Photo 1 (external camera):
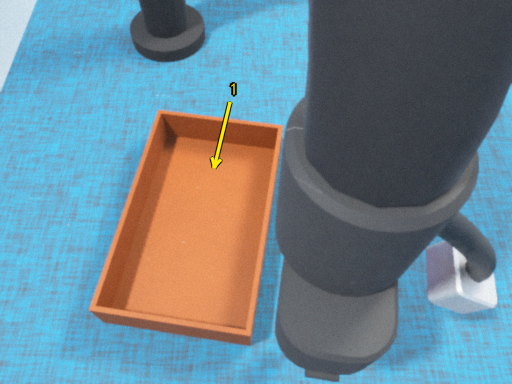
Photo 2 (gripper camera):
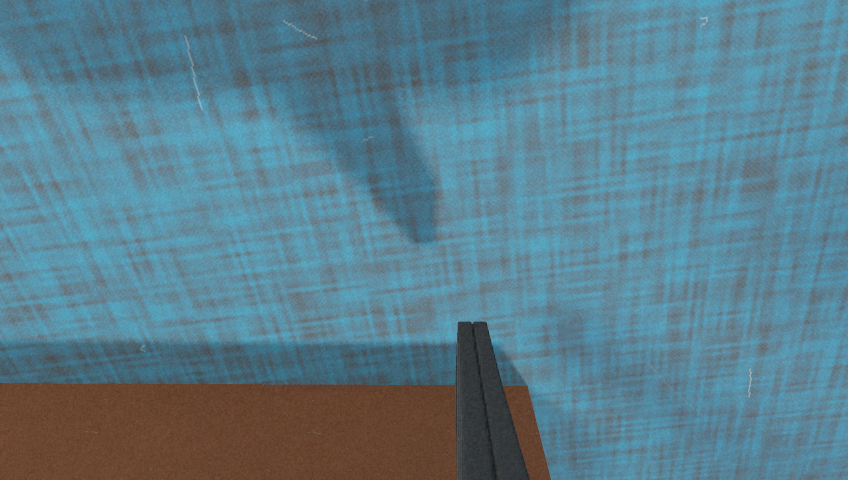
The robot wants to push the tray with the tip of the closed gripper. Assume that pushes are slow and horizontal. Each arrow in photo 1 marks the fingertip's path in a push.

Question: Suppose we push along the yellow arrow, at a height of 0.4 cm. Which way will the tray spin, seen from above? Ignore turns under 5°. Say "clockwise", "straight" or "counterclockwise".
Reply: straight
